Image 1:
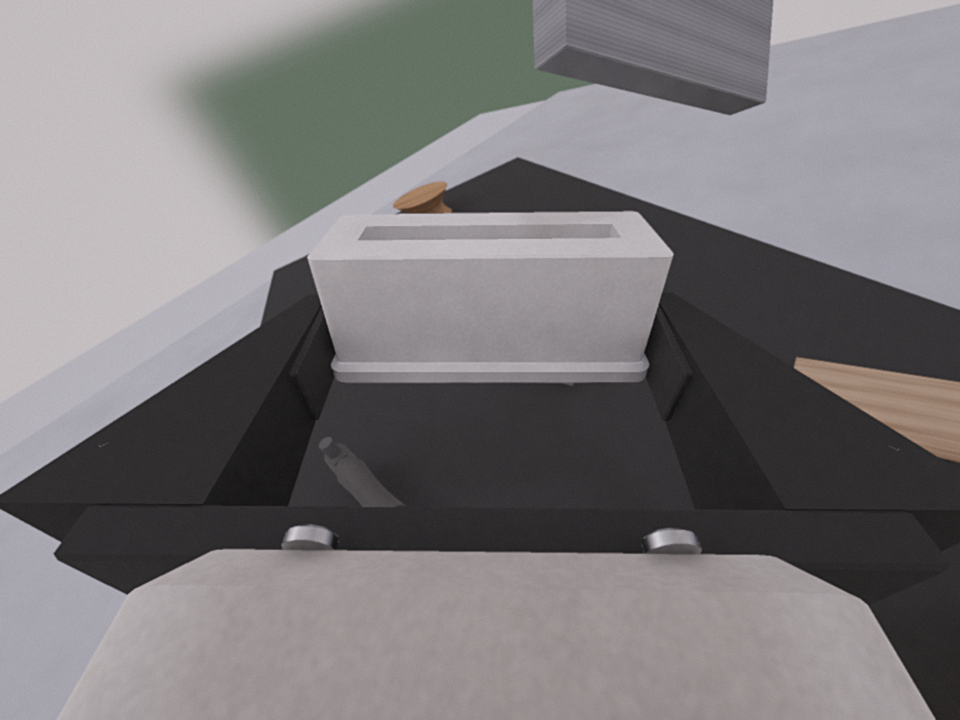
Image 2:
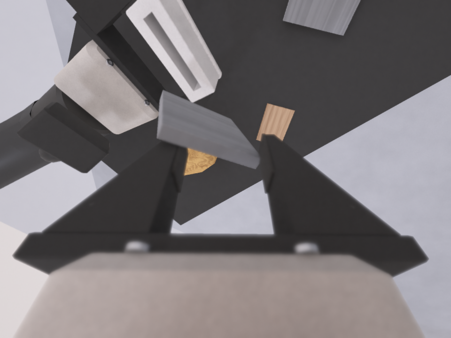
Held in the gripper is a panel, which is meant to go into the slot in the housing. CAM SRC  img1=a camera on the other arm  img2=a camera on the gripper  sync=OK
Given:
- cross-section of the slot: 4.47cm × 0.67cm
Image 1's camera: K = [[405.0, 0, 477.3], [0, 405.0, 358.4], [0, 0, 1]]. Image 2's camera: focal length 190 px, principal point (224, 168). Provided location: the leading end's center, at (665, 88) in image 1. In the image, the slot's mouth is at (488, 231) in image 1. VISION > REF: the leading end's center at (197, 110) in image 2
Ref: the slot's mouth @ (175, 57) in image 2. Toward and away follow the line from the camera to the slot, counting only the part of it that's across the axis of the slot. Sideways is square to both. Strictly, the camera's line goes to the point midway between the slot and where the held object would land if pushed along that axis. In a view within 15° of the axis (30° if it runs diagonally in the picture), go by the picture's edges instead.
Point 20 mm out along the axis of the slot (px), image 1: (488, 96)
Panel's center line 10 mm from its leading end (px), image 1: (668, 11)
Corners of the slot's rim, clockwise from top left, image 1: (366, 226), (612, 223), (621, 238), (357, 240)
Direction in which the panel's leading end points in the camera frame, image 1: [0.06, 0.98, 0.20]
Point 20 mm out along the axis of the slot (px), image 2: (164, 72)
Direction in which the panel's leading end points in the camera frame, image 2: [-0.25, -0.55, 0.79]
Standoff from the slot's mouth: 20.3 mm
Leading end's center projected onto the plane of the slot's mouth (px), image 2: (204, 92)
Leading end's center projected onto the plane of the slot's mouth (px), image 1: (635, 224)
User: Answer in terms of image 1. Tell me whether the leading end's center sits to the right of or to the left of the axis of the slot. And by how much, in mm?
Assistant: Right, 25.3 mm
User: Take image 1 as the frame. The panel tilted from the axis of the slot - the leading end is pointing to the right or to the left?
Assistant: Right
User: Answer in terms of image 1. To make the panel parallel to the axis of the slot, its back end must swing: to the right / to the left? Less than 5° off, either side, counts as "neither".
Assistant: Right
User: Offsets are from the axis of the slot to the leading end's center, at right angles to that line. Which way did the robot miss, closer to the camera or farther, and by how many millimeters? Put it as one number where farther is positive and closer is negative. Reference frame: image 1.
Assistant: +7.5 mm
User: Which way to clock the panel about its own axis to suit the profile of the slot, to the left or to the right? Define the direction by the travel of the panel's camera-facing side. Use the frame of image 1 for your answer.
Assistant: Left
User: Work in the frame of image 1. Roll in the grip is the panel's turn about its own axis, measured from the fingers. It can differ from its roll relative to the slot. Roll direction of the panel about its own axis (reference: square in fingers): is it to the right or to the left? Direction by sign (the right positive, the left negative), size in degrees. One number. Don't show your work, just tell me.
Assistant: -26.4
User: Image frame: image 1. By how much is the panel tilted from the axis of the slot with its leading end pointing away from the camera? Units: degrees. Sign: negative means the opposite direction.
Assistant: -25.8
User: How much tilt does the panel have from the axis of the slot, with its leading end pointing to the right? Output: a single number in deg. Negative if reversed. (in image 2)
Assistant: -9.3
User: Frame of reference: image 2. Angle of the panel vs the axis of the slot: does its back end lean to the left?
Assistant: No
